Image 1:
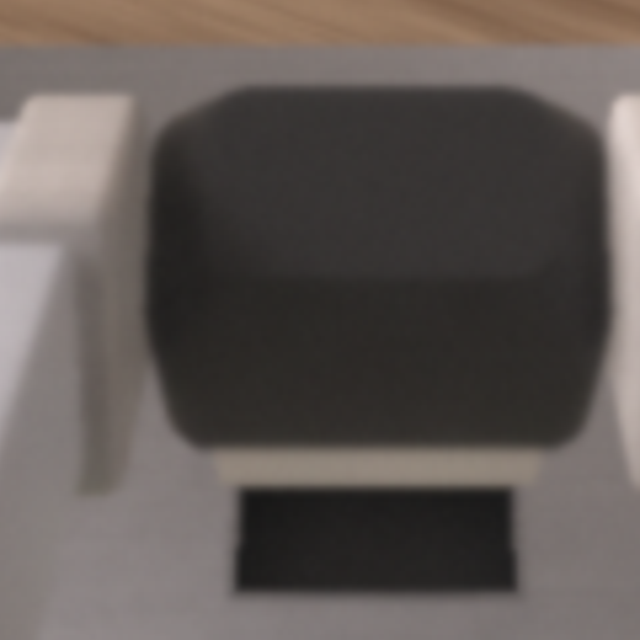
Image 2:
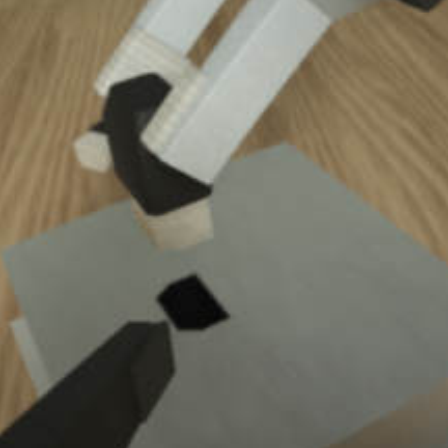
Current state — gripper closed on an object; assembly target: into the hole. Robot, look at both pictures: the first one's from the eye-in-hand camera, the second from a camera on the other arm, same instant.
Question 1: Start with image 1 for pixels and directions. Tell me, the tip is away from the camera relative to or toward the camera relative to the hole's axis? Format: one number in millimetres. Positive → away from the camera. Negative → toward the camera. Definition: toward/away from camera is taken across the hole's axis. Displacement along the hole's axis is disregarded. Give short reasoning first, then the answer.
Image 1: tip at [377, 397], hole at [375, 507]
Image 2: tip at [171, 225], hole at [189, 304]
Let g be the gap along the axis, d the offset away from image 1's camera, and s the offset to the right in image 1
s ≈ 0.1 mm
In image 1 it looks 6.2 mm out along the axis: 0.29 g + 0.96 d = 6.2
In image 2 it looks 16.1 mm out along the axis: 0.76 g - 0.18 d + 0.63 s = 16.1
Solving: g = 21.1 mm, d = 0.1 mm
Answer: 0.1
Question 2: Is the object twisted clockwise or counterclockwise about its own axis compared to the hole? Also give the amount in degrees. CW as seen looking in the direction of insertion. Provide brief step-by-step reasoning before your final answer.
Across its tip, its midline runs from [223, 397] to [532, 397]
Matched to the hole, that would run from [223, 397] to [532, 397]
So it's rolled about 0°
Answer: 0°
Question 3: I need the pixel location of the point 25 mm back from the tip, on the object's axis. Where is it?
[378, 220]
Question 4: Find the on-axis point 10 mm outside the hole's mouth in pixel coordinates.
[375, 459]
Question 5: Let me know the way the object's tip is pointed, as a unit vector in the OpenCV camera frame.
[0.00, 0.44, 0.90]
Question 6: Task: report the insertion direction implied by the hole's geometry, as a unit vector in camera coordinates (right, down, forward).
[0.00, 0.44, 0.90]
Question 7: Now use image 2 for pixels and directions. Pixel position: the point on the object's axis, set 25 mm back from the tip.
[148, 113]
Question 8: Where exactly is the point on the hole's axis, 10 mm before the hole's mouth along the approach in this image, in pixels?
[181, 269]
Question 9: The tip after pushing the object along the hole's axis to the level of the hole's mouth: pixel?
[188, 304]
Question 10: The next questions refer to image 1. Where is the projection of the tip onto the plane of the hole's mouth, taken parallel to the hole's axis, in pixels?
[377, 505]
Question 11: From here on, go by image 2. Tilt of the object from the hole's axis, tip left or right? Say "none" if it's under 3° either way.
none
